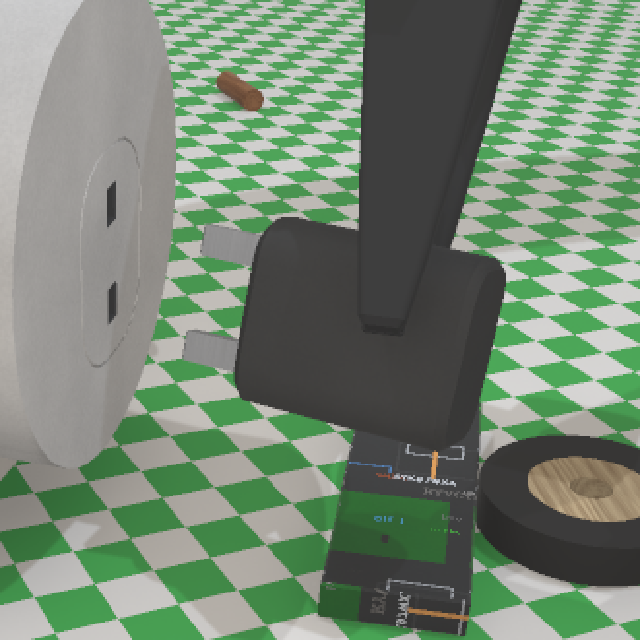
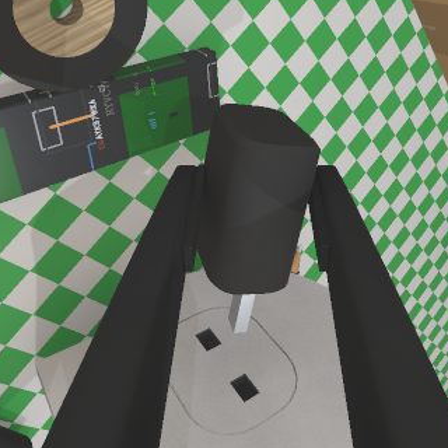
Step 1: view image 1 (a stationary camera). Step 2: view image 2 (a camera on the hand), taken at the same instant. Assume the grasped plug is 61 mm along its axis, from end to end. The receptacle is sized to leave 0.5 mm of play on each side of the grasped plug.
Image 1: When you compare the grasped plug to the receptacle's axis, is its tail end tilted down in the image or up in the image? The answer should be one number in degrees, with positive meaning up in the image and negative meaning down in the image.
-5
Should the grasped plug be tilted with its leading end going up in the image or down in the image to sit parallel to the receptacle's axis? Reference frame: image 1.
Down
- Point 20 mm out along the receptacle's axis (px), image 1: [201, 266]
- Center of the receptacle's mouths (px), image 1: [112, 254]
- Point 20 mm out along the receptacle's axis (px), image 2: [226, 315]
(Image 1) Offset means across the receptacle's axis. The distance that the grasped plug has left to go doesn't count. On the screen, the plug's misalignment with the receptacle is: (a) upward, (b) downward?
(b) downward
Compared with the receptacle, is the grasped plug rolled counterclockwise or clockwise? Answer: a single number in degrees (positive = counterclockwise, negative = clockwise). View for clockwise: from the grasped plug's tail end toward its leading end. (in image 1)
-17
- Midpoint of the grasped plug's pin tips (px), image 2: [227, 302]
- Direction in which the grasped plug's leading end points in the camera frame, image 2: [-0.20, 0.95, 0.26]
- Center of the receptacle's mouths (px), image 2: [225, 362]
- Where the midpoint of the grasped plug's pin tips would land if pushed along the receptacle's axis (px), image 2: [226, 348]
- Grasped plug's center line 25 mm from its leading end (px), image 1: [305, 317]
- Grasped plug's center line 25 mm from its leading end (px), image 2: [241, 233]
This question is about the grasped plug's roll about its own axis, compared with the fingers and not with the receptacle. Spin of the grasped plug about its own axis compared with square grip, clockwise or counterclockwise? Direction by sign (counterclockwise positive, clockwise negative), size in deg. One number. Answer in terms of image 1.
+19
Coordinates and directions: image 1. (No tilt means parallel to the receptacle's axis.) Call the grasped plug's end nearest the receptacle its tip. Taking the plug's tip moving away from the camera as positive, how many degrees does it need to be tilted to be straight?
-10°
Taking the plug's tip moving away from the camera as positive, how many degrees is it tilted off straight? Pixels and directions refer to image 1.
10°
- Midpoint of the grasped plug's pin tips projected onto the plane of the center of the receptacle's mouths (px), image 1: [107, 279]
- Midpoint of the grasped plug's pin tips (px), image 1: [196, 292]
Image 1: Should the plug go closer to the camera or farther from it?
Farther
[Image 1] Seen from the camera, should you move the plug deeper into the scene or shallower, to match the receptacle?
Deeper
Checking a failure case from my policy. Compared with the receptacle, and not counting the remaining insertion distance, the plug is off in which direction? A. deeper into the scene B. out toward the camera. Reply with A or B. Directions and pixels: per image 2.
A
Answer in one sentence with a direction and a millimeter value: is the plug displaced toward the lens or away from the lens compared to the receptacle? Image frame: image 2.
It is displaced 5.5 mm away from the lens.
